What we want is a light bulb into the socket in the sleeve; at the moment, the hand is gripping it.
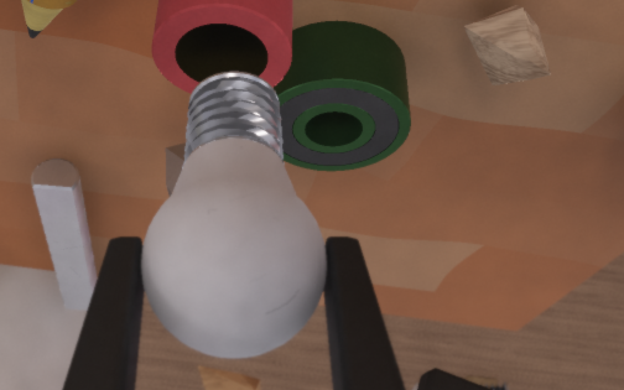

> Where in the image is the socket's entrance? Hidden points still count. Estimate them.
(221, 57)
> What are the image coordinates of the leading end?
(234, 103)
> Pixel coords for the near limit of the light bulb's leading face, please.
(236, 71)
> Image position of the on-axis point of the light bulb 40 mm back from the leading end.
(234, 291)
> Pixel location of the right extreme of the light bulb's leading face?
(276, 105)
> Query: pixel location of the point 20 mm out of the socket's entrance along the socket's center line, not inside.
(214, 141)
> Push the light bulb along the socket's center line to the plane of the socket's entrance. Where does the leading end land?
(237, 57)
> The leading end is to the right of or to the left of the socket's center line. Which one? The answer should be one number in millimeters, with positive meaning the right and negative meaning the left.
3.0
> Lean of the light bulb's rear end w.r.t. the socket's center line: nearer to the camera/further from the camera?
Nearer
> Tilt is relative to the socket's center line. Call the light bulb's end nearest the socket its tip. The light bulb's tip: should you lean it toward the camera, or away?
toward
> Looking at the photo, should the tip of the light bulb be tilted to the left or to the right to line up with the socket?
To the right.
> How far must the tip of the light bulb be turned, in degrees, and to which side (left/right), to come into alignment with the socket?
3 degrees, right
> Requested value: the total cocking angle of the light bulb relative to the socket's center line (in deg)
8 degrees
